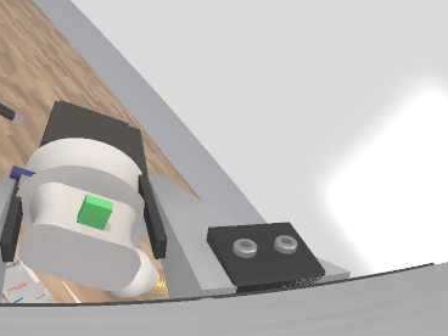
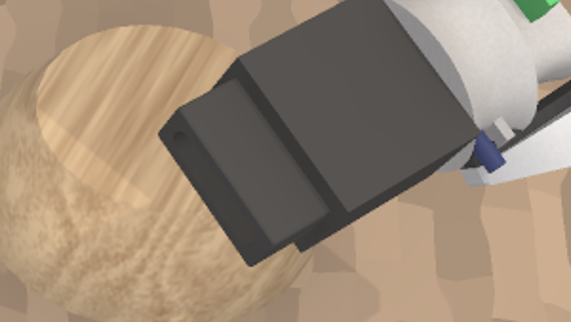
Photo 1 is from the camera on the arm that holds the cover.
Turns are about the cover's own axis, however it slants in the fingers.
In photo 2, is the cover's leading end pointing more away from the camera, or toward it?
toward

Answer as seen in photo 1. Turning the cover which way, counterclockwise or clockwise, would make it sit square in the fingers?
counterclockwise

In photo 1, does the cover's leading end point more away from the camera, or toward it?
away

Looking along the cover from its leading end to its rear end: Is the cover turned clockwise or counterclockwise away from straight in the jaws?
counterclockwise
